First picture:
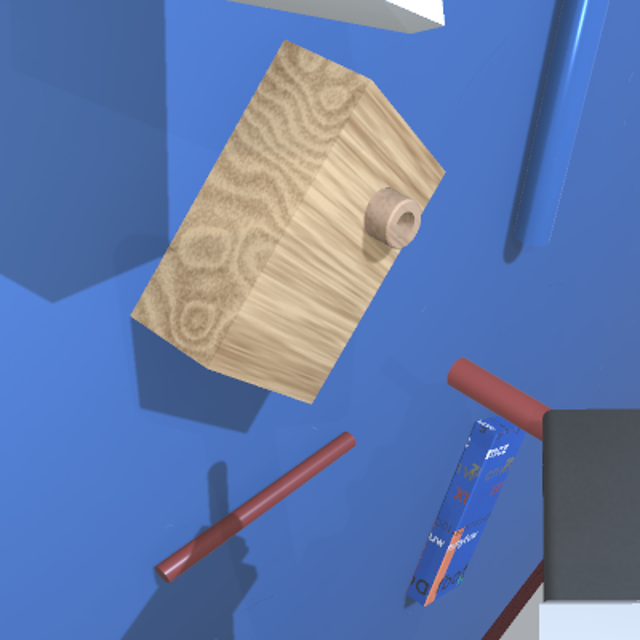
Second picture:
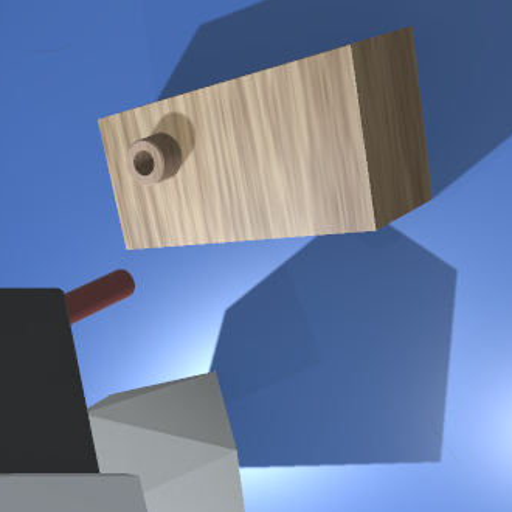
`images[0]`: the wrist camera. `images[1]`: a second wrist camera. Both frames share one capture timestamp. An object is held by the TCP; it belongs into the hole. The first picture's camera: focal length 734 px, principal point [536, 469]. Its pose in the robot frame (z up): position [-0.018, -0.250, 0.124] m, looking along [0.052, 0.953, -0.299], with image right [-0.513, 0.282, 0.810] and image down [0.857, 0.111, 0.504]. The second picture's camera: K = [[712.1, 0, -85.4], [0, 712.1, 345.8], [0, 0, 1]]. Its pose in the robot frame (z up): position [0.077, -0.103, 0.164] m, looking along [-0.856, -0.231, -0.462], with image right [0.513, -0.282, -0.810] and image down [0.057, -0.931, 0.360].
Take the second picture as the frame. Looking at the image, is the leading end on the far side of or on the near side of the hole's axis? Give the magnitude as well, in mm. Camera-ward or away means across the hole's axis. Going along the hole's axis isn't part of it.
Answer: Near side, 17.0 mm
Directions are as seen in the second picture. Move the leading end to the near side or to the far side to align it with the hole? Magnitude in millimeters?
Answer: Far side, 17.0 mm
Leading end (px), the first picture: [457, 371]
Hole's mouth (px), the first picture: [405, 225]
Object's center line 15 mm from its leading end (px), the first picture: [526, 412]
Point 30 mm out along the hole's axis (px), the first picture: [519, 286]
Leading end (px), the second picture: [123, 282]
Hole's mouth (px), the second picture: [143, 163]
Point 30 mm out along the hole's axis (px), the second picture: [50, 197]
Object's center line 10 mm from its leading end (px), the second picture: [86, 300]
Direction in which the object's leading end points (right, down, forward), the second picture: [0.81, -0.36, 0.46]
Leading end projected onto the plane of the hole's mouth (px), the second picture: [238, 228]
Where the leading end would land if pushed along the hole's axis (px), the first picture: [307, 282]
